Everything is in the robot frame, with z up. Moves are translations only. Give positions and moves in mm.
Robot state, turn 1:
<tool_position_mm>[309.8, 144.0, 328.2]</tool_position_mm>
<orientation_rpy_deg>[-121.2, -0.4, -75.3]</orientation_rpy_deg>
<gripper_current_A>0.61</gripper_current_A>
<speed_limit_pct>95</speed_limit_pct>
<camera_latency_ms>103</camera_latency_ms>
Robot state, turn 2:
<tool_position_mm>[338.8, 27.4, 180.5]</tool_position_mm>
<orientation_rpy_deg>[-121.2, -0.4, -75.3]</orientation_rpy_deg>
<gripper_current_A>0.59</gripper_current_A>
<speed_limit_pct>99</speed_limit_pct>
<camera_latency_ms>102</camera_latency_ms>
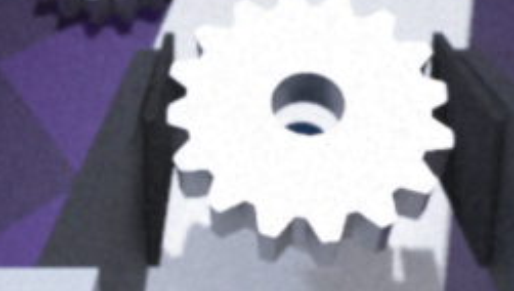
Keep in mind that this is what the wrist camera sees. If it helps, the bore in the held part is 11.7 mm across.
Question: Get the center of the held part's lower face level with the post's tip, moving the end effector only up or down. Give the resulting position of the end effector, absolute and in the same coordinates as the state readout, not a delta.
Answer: [338.8, 27.4, 178.7]
